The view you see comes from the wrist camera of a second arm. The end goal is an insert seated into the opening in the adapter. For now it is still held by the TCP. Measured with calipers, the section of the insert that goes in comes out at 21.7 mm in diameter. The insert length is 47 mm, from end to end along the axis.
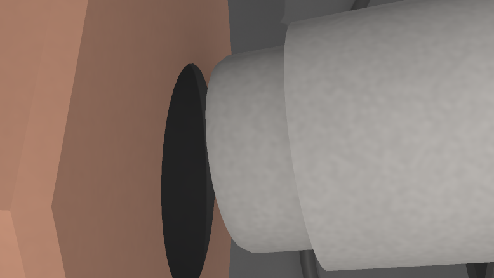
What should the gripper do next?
Swing the insert's rear end 7.7° toward the bottom of the picture and 6.8° away from the viewer, pivoting on its tip. Move the insert 2.5 mm toward the bottom of the picture and 4.3 mm toward the viewer. Then guide it straight in.

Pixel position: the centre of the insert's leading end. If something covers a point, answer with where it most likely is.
(237, 153)

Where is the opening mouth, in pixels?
(193, 175)

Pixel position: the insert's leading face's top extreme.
(227, 62)

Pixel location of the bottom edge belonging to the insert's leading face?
(248, 248)

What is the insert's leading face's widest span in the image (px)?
188

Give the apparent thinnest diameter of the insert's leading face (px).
52

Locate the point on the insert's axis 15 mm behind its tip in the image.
(378, 135)

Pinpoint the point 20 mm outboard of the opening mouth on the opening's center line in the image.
(393, 181)

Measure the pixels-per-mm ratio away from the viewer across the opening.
2.2

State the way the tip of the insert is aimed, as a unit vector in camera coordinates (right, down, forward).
[-0.93, 0.15, 0.34]

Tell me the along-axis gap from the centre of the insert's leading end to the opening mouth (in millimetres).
4.0

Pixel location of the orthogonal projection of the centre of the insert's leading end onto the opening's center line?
(230, 176)

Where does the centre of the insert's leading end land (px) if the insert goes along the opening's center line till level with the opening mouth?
(202, 152)
